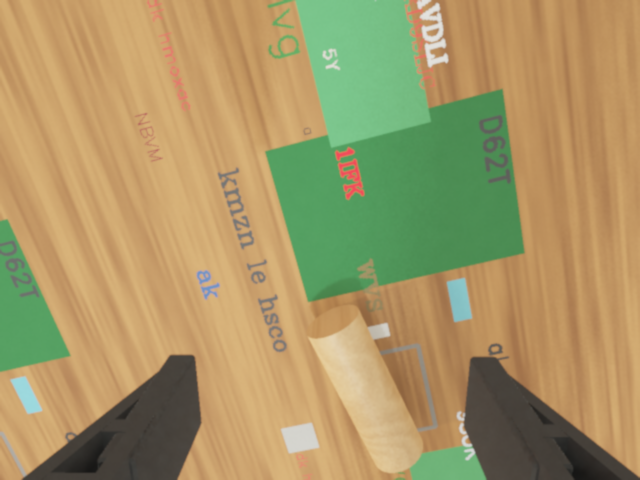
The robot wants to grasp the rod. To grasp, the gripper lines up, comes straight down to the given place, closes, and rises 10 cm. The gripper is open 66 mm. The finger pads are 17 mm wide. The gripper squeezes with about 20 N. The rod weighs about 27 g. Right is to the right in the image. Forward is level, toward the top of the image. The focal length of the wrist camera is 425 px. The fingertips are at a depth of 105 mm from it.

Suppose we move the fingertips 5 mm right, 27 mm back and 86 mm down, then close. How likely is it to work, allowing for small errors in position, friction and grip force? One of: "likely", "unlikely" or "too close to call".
too close to call

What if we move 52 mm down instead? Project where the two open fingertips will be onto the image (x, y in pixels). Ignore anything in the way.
(241, 303) and (422, 304)

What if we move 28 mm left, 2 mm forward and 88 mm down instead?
(195, 264) and (342, 264)

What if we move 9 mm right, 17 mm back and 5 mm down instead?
(242, 431) and (487, 434)

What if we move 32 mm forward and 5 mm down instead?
(195, 261) and (471, 262)

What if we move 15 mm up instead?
(179, 430) and (486, 434)
